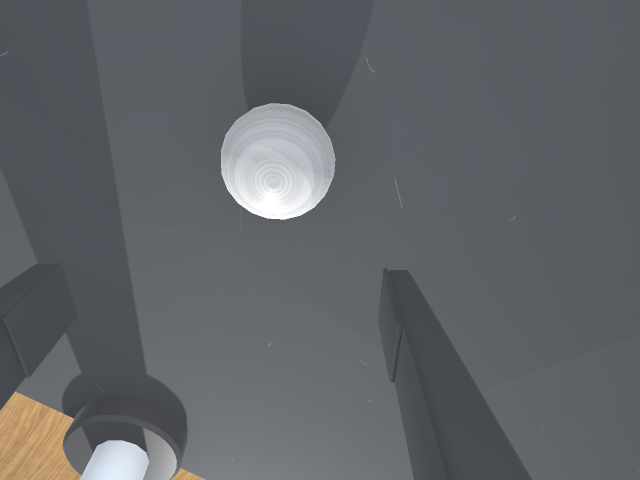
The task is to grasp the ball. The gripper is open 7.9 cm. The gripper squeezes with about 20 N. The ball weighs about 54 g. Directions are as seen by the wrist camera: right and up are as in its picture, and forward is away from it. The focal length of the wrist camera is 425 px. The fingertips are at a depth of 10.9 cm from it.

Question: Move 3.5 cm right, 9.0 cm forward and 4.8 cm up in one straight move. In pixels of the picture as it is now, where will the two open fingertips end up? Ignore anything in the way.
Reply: (259, 164) and (427, 168)

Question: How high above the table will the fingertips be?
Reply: 3.8 cm

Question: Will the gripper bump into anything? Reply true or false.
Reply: true
